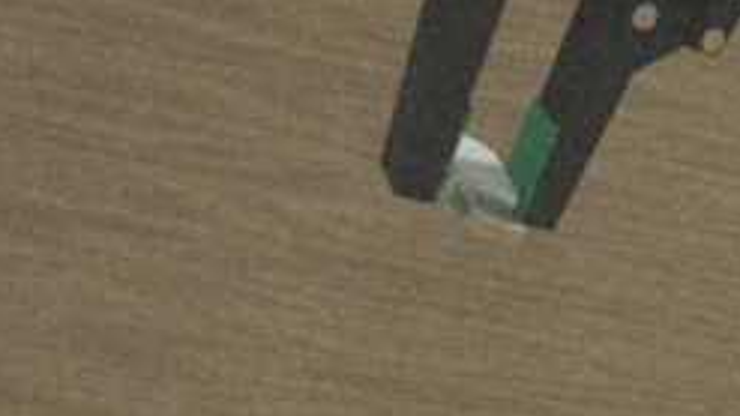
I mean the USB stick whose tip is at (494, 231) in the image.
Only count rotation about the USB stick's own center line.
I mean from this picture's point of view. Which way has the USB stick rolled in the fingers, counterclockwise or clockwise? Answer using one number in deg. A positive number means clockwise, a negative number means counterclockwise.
+10
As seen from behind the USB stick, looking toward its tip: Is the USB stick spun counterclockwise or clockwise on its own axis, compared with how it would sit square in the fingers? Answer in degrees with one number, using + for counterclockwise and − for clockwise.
+10
